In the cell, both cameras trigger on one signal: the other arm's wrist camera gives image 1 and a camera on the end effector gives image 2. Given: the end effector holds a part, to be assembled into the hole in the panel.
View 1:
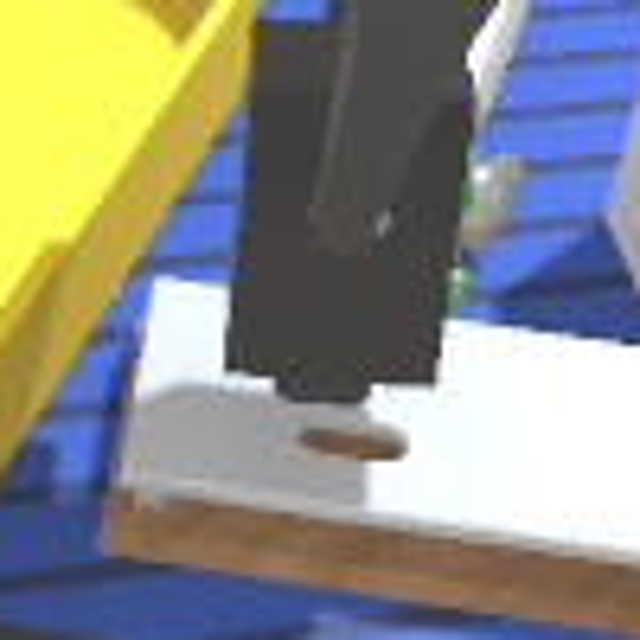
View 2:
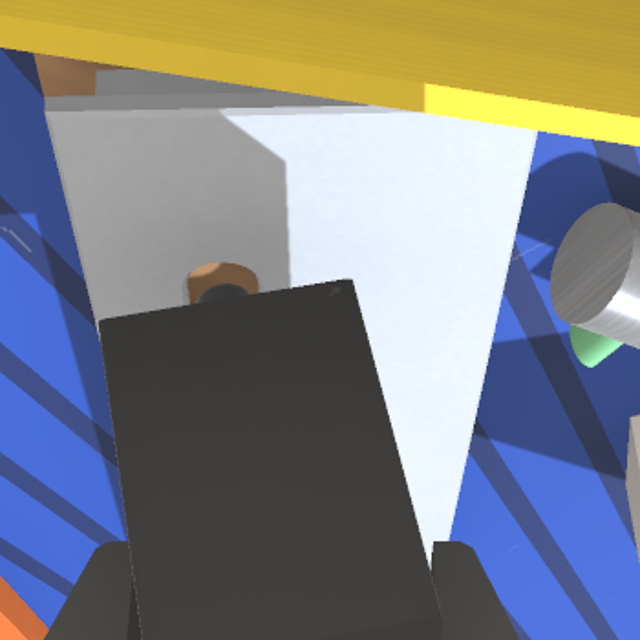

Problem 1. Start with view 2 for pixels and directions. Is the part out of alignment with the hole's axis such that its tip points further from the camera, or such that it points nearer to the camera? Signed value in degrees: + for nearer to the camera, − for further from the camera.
-4
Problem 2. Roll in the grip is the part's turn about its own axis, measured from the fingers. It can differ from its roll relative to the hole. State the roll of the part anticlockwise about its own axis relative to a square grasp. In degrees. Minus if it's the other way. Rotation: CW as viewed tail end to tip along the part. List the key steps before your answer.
Across its tip, its midline runs from x=200, y=326 to x=254, y=317
Square in the fingers, that would run from x=200, y=326 to x=254, y=318
So it's rolled about 1° anticlockwise
Answer: 1
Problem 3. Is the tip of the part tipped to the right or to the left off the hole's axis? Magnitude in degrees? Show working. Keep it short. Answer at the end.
Tip at x=227, y=322
30 mm back along its center line: x=285, y=613
If it were straight, that would be at x=235, y=630
The difference has a component of 50.2 px to the right
At about 12.67 px/mm, that's 50.2 / 12.67 = 4.0 mm
Its tail end leans asin(4.0 / 30) = 8° that way, so its tip points to the left
Answer: Left, 8°
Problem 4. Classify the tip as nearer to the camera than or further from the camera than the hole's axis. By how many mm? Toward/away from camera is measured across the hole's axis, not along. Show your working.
View 2: tip at x=227, y=322, hole at x=224, y=307
View 1: tip at x=320, y=393, hole at x=351, y=437
Let g be the gap along the axis, d the offset away from view 2's camera, and s the offset to the right in view 2
s ≈ 0.2 mm
In view 2 it looks 1.3 mm out along the axis: 0.79 g + 0.61 d = 1.3
In view 1 it looks -4.2 mm across the axis (right is positive): 1.0 d - 0.06 s = -4.2
Solving: g = 4.9 mm, d = -4.2 mm
Answer: Nearer, 4.2 mm
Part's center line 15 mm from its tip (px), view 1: x=335, y=266
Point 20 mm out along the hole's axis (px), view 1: x=385, y=284
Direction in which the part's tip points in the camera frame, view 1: [-0.01, 0.86, 0.51]
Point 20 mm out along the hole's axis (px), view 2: x=229, y=492
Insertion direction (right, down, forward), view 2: [-0.07, -0.90, 0.42]
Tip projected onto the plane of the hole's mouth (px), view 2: x=225, y=278
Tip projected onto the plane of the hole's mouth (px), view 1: x=313, y=429
